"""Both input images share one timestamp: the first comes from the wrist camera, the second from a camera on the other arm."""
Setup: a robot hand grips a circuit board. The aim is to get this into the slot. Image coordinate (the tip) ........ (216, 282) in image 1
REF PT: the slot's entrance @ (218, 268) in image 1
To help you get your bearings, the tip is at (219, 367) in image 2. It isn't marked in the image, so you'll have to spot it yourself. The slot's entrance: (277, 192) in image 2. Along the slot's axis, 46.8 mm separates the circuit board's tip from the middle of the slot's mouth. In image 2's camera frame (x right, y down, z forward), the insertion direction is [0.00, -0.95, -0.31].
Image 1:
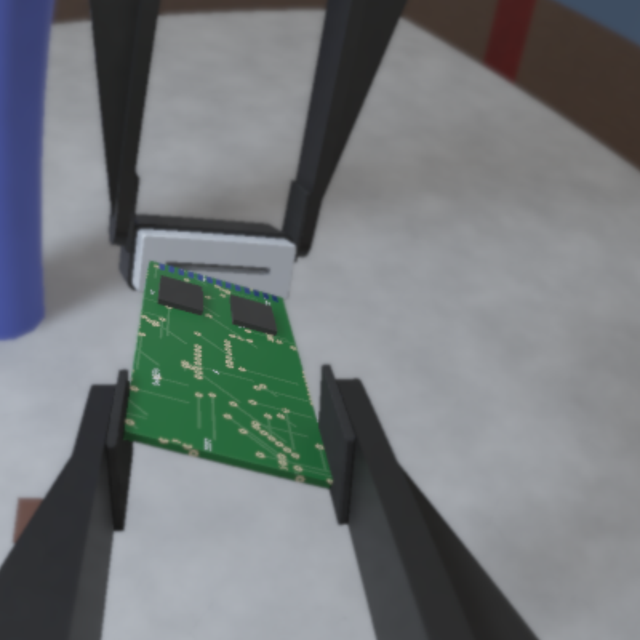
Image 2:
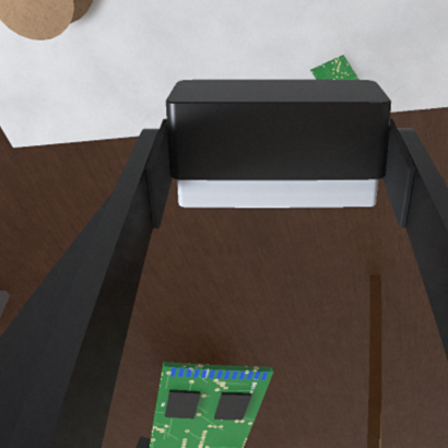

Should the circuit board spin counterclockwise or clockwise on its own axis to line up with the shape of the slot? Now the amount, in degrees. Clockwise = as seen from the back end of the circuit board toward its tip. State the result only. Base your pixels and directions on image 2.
counterclockwise, 9 deg

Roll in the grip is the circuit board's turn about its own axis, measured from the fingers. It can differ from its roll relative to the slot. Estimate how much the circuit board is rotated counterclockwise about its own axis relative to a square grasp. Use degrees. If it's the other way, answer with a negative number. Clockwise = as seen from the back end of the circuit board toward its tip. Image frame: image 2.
-18
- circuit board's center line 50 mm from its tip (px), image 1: (225, 396)
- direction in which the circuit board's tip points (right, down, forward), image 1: [-0.02, -0.44, 0.90]
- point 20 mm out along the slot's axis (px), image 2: (276, 265)

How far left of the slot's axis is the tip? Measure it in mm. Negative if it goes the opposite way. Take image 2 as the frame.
14.6

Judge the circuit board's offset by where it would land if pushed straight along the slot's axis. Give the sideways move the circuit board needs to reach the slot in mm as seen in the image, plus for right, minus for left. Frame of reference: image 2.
+14.6 mm

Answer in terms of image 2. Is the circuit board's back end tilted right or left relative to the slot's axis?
left

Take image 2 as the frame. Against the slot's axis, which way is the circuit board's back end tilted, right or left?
left

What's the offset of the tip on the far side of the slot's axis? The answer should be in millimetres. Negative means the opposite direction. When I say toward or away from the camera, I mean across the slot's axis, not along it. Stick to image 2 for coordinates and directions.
-7.4

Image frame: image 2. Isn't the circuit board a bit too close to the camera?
Yes
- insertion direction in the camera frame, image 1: [-0.25, -0.35, 0.90]
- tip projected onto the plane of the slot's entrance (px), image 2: (211, 207)

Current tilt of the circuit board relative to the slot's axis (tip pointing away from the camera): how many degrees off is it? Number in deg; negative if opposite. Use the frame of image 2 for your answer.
-7

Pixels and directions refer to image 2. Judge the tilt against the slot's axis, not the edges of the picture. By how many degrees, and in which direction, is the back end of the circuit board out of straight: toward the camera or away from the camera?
7°, away from the camera
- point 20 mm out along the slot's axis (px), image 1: (240, 288)
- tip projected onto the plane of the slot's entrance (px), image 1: (169, 236)
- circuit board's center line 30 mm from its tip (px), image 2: (202, 427)
